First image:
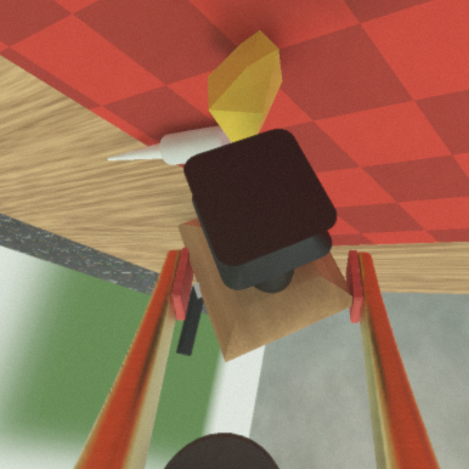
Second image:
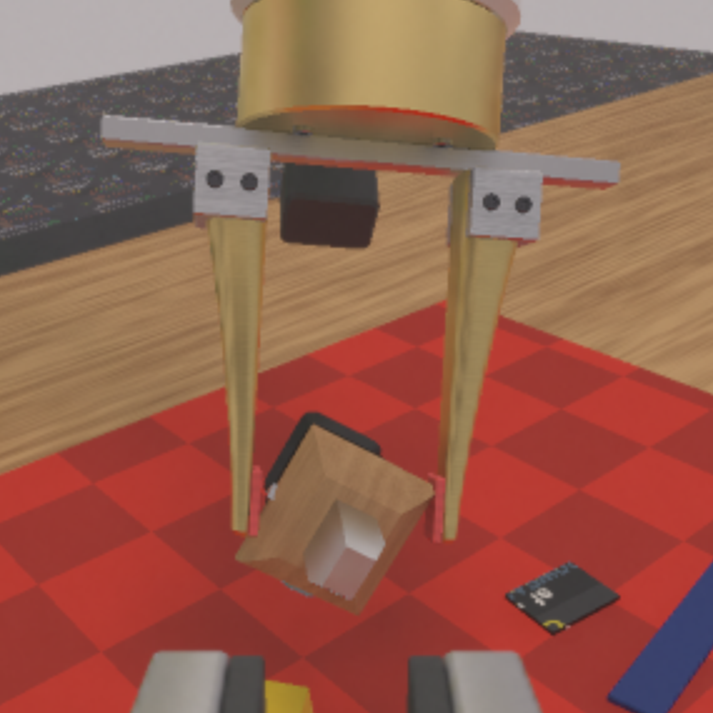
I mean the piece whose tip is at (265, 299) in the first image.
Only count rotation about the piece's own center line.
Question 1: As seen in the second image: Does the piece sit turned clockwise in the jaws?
yes
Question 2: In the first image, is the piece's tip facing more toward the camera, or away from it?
away
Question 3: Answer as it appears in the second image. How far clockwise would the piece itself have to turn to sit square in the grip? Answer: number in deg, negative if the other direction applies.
-25
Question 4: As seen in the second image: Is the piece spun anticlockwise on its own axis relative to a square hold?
no
